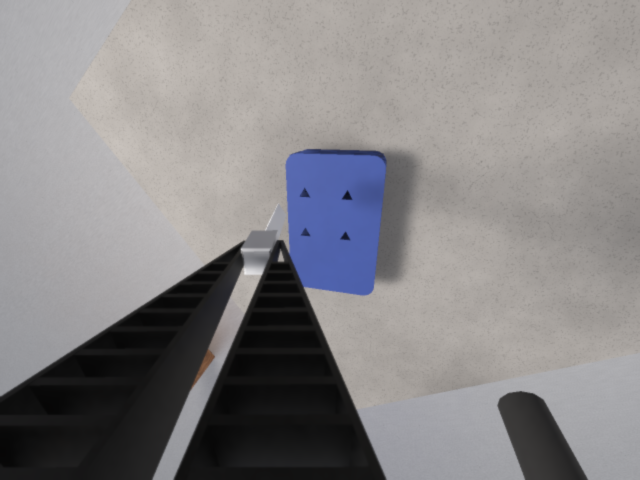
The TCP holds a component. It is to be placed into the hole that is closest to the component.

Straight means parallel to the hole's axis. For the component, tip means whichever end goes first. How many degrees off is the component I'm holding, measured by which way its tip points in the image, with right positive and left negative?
-14°

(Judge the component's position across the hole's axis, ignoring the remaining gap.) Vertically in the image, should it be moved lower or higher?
Lower

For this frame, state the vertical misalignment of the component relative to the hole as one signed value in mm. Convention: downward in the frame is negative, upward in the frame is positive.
+4 mm
